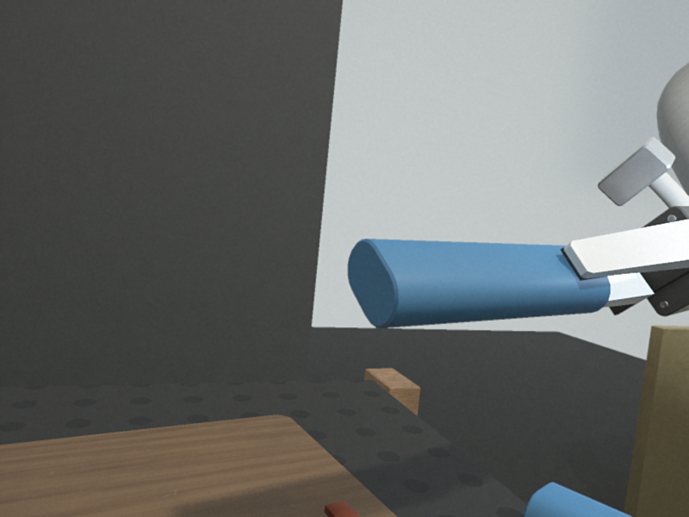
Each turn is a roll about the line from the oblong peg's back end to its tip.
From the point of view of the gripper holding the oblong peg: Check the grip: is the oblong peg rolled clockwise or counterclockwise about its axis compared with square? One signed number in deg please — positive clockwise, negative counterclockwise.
+13
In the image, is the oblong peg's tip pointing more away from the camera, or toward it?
toward
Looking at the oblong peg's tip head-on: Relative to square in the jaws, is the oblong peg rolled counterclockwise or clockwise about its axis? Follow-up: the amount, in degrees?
counterclockwise, 13 degrees
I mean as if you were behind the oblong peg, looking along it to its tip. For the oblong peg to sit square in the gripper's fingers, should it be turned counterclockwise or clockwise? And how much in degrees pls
counterclockwise, 13 degrees
